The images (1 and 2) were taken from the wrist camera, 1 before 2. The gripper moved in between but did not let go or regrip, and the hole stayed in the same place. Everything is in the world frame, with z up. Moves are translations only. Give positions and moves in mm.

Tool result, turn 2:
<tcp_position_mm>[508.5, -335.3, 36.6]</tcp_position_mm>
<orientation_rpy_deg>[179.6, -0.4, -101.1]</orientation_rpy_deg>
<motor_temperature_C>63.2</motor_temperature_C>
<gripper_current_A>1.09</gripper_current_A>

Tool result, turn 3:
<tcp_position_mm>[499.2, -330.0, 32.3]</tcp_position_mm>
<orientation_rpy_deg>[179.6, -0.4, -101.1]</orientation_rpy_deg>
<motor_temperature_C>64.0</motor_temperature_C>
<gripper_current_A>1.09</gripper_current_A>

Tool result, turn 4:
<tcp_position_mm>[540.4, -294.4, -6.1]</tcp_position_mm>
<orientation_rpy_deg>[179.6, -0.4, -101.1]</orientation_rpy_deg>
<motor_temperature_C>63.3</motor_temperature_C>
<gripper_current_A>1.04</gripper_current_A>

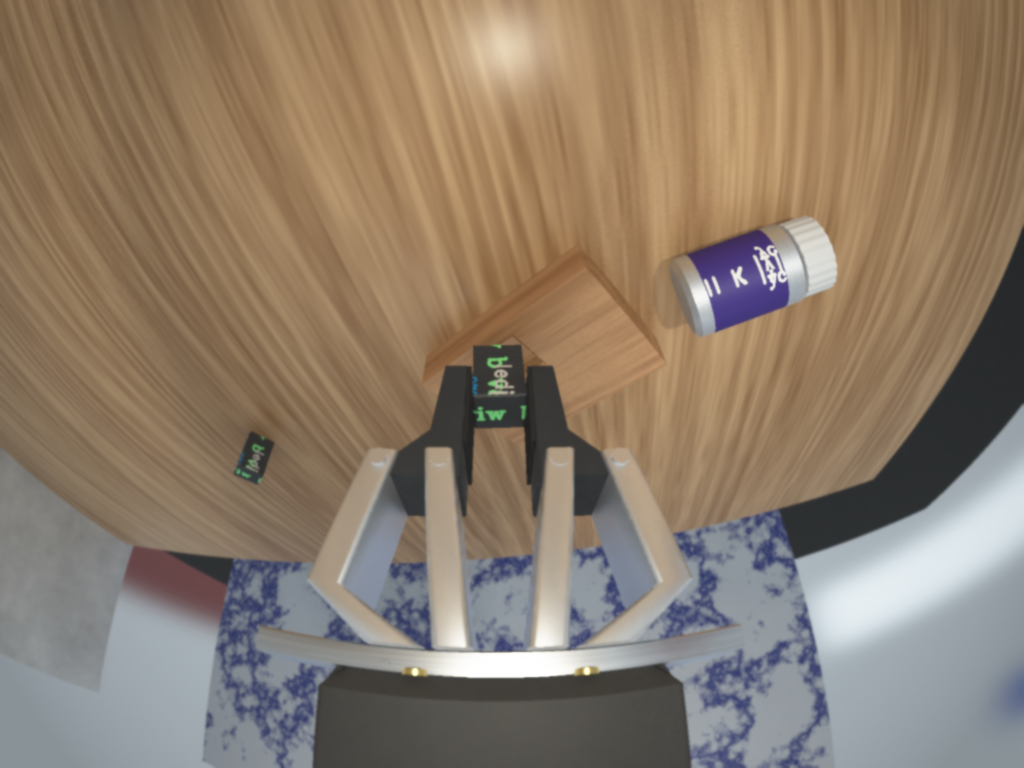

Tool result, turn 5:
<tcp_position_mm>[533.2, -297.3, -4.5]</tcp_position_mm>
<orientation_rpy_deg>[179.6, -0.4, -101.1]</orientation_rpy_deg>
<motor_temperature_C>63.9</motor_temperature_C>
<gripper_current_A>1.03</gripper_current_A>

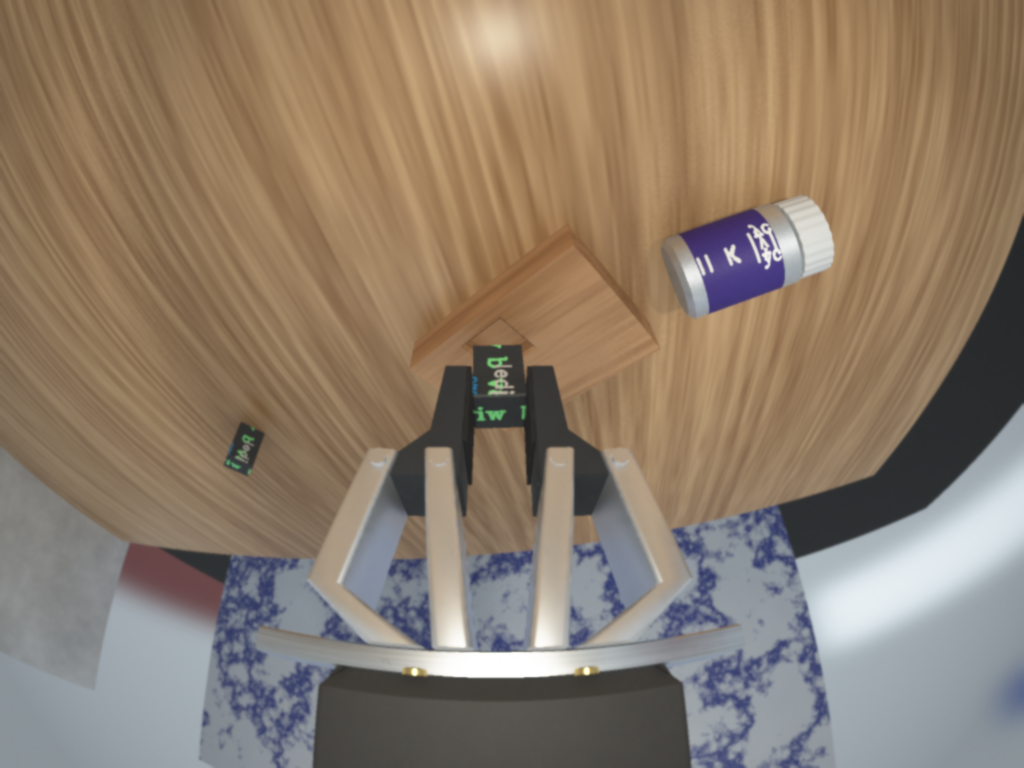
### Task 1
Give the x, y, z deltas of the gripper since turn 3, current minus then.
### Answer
[34.0, 32.7, -36.8]
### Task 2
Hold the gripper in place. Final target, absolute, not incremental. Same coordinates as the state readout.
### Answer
[533.2, -297.3, -4.5]
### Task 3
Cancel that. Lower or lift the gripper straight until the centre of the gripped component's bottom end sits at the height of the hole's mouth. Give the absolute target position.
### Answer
[533.2, -297.3, -11.3]
